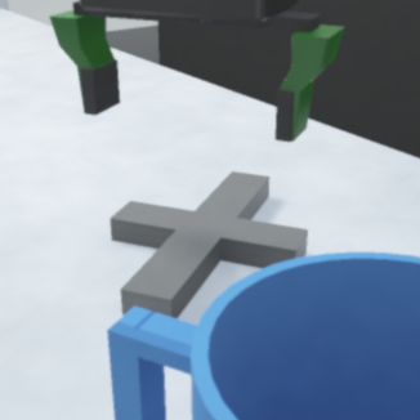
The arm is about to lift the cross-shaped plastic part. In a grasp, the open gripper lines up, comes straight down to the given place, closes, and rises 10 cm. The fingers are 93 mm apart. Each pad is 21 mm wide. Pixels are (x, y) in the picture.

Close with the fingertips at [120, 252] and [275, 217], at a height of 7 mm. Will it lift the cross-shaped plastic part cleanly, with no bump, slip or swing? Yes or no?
Yes
